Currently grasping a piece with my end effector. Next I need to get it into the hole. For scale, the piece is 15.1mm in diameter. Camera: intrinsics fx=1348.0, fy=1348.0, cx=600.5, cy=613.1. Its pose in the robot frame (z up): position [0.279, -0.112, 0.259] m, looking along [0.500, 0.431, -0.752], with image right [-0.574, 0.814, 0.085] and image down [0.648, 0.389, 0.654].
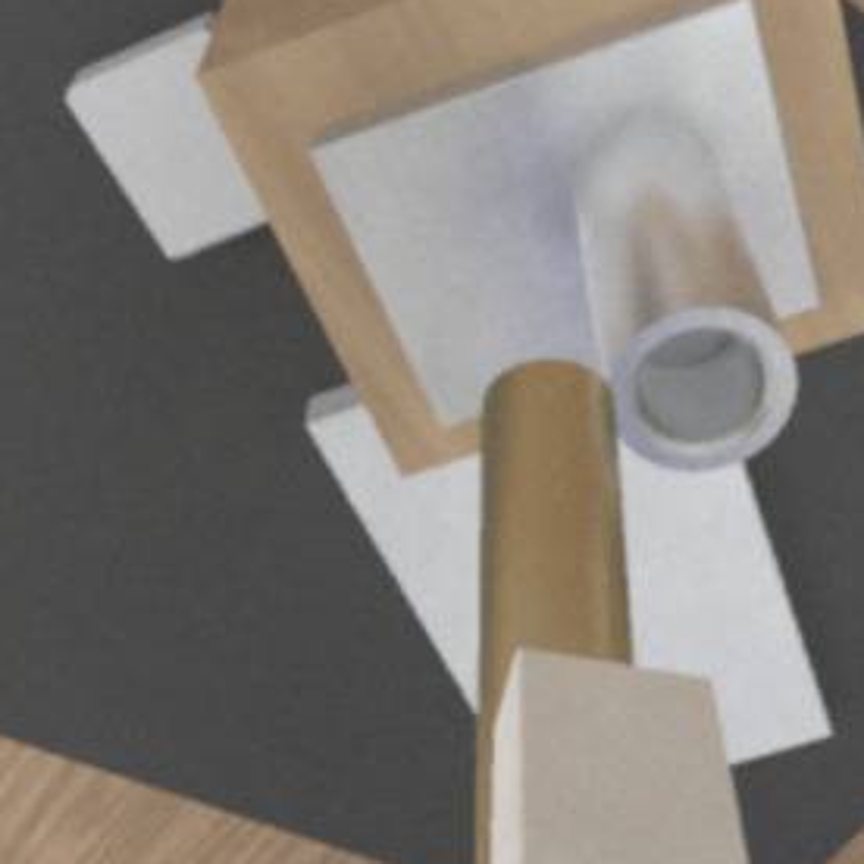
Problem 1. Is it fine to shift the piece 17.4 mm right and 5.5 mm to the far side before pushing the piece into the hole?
No. Tilt the piece's tail end 4° right and 11° to the near side, pivoting on its tip. Then make that move, and slide it straight in.

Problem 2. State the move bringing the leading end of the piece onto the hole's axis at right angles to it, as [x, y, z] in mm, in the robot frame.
[-8.4, 16.2, 0.0]

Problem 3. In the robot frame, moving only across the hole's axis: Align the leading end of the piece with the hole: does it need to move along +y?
Yes

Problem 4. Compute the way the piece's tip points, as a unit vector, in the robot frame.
[-0.19, -0.09, -0.98]

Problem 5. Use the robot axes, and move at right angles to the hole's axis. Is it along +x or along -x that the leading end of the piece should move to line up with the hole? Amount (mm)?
-x, 8.4 mm

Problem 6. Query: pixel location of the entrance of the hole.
(702, 393)

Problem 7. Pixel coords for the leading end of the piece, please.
(548, 401)

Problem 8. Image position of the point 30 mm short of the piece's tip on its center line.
(554, 615)

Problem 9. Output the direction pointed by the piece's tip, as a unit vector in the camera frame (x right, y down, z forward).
[-0.04, -0.80, 0.60]

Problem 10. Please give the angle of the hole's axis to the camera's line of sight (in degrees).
33°

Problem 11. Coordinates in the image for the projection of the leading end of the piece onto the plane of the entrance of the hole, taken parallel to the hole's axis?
(546, 382)

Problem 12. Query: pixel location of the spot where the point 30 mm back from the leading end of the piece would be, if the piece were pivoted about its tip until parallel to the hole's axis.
(566, 569)

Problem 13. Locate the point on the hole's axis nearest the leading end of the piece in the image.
(707, 412)
